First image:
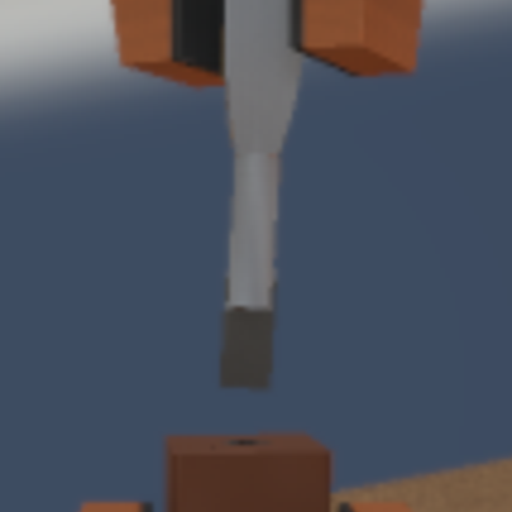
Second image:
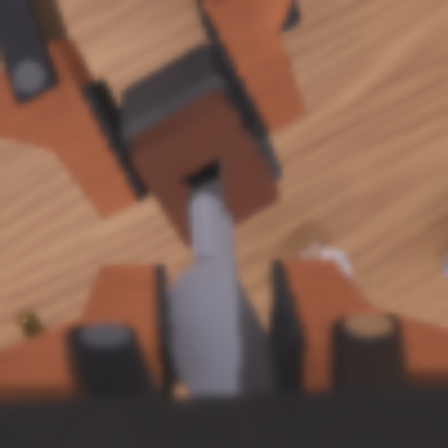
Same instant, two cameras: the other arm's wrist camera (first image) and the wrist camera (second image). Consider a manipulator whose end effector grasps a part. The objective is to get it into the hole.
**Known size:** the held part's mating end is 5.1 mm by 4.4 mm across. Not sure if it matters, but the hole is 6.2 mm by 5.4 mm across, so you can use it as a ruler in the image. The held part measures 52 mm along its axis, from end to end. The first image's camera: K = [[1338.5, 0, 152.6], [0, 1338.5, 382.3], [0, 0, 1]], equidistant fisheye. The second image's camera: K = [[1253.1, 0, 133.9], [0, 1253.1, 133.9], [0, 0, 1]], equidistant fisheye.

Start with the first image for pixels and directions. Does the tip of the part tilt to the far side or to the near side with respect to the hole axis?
Near side

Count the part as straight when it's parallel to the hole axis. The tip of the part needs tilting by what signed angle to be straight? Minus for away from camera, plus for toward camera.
-4°

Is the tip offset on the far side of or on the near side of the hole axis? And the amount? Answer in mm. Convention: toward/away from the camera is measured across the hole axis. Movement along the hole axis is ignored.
Near side, 0.2 mm

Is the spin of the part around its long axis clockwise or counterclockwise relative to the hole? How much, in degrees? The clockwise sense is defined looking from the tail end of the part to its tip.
Unclear from this view: somewhere between 26 degrees clockwise and 4 degrees counterclockwise. I'd look again from closer, or from another side.
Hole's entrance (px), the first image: (244, 443)
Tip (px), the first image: (244, 388)
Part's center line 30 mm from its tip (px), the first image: (260, 96)
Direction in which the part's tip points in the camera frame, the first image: [-0.06, 1.00, 0.00]
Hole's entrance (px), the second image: (206, 179)
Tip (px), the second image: (208, 192)
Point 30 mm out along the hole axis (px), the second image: (224, 267)
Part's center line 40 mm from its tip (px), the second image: (224, 357)
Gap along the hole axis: 5.6 mm
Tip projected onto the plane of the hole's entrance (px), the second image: (206, 178)
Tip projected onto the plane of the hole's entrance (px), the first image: (244, 443)

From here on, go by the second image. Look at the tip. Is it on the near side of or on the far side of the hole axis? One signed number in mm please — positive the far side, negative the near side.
-0.2

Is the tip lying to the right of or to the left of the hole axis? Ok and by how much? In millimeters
Left, 0.1 mm
